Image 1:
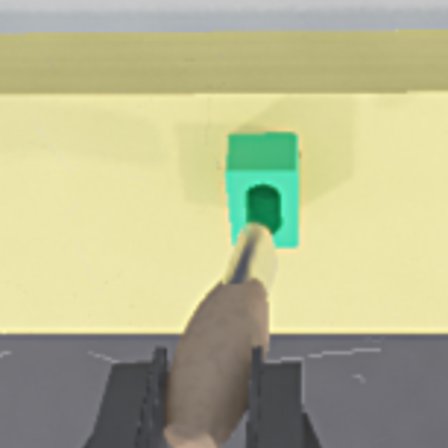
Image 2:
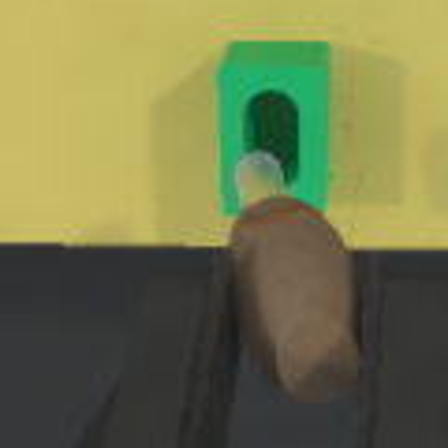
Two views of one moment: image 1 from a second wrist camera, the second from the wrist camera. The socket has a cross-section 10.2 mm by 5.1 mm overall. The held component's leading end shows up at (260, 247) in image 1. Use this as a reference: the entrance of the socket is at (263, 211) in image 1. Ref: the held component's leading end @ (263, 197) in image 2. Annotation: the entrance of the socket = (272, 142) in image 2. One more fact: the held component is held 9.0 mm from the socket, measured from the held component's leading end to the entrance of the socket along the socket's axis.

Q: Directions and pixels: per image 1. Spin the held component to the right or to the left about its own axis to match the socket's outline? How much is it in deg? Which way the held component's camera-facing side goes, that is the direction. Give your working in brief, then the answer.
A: Across its tip, its midline runs from (246, 247) to (274, 248)
Matched to the socket, that would run from (246, 245) to (274, 250)
So it's rolled about 11° to the left
Answer: Right, 11°
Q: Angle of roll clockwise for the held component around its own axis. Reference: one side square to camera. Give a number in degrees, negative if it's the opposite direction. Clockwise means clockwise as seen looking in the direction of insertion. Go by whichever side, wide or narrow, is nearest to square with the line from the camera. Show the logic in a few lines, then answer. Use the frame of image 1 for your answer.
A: Across its tip, its midline runs from (246, 247) to (274, 248)
Square to the camera, that would run from (246, 242) to (274, 252)
So it's rolled about 27° anticlockwise
Answer: -27
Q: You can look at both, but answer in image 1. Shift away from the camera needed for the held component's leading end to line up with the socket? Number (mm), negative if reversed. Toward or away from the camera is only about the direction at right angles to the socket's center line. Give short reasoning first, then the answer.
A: Image 1: tip at (260, 247), socket at (263, 211)
Image 2: tip at (263, 197), socket at (272, 142)
Let g be the gap along the axis, d the offset away from image 1's camera, and s the offset to the right in image 1
s ≈ -0.2 mm
In image 1 it looks 4.9 mm out along the axis: 0.7 g + 0.72 d = 4.9
In image 2 it looks 5.0 mm out along the axis: 0.36 g - 0.92 d + 0.17 s = 5.0
Solving: g = 9.0 mm, d = -1.9 mm
Answer: 1.9
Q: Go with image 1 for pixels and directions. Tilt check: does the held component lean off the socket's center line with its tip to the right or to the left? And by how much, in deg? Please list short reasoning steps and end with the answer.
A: Tip at (260, 247)
30 mm back along its center line: (194, 428)
If it were straight, that would be at (251, 434)
The difference has a component of 57.2 px to the left
At about 8.59 px/mm, that's 57.2 / 8.59 = 6.7 mm
Its tail end leans asin(6.7 / 30) = 13° that way, so its tip points to the right
Answer: Right, 13°
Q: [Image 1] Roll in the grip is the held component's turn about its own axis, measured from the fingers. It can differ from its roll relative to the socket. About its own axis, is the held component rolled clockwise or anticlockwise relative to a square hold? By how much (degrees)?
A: Anticlockwise, 11°
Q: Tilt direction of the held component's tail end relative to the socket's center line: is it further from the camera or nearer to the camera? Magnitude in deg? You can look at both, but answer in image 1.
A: Further, 1°
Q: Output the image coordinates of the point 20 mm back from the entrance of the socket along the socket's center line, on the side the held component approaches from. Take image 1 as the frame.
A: (258, 319)
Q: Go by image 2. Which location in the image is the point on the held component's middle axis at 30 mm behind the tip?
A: (315, 351)
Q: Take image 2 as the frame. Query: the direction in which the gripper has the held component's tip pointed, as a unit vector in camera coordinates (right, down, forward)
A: [-0.23, -0.39, 0.89]
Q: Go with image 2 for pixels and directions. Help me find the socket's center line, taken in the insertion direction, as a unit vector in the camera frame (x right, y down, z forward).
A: [-0.01, -0.40, 0.92]
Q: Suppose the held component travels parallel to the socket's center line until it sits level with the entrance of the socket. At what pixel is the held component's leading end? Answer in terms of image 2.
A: (272, 161)
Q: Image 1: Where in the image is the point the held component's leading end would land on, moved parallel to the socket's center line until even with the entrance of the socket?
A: (262, 201)
